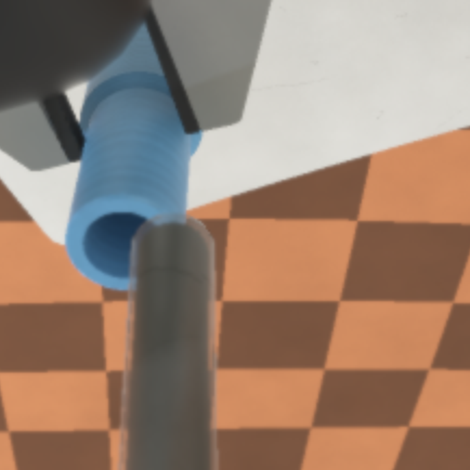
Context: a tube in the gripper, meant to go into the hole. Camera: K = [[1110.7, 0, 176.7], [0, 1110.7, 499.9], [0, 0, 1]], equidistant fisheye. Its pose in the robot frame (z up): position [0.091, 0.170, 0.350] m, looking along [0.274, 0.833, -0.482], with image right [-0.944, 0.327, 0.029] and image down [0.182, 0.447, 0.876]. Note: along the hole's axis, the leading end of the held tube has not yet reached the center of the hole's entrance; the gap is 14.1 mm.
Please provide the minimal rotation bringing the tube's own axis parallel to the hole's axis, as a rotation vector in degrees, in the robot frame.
[6, 0, 0]
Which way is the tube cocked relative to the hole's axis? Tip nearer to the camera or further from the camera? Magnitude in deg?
Nearer, 5°
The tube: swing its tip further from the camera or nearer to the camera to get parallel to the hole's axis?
Further
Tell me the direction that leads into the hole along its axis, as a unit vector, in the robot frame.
[0.00, 0.22, -0.97]
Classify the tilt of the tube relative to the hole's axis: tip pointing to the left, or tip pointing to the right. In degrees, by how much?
Left, 2°
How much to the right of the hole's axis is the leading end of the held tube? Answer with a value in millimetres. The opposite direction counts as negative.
5.3
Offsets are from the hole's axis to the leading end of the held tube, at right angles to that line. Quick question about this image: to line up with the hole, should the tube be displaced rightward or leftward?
It should be displaced leftward.
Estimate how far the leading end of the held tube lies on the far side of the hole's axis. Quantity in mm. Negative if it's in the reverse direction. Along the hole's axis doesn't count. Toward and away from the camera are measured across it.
-11.6
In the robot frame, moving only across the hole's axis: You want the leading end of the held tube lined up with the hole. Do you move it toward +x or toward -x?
+x
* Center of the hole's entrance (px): (124,245)
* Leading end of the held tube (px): (173,241)
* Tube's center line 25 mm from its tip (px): (168,432)
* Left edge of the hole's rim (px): (82,241)
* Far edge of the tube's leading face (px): (169,268)
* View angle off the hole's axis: 36°
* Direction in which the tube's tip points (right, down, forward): [0.01, -0.81, 0.58]
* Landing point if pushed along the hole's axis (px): (179,167)
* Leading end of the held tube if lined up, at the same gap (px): (113,322)
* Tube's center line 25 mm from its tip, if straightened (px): (159,414)
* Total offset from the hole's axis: 12.7 mm
